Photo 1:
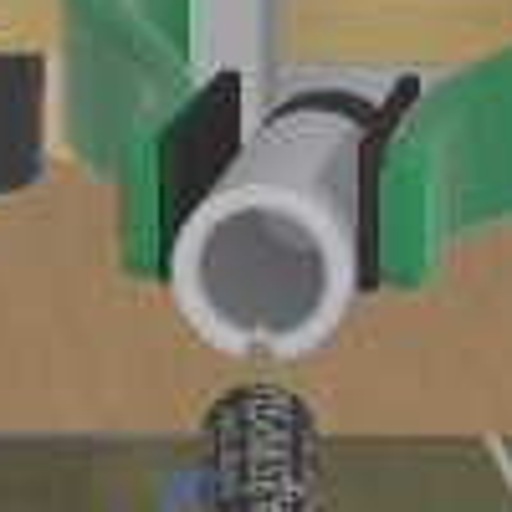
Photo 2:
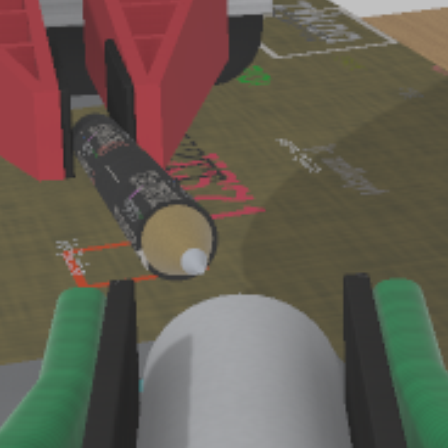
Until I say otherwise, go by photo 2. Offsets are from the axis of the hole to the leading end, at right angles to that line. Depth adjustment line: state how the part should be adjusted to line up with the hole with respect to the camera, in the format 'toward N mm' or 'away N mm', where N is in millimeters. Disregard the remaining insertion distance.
away 1.3 mm

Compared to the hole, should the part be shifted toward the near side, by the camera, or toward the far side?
Toward the far side, 1.3 mm.

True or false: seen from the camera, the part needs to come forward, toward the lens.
False

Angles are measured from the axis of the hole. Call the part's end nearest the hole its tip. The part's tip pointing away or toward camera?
toward

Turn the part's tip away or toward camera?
away

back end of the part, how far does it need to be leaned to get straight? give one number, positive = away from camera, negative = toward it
-11°

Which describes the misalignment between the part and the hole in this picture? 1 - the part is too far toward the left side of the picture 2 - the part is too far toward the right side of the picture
1

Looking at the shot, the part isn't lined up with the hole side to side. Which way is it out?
Left

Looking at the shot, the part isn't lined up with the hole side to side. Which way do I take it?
Right

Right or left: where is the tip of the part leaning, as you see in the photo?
right

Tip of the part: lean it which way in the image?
Left

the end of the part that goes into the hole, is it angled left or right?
right
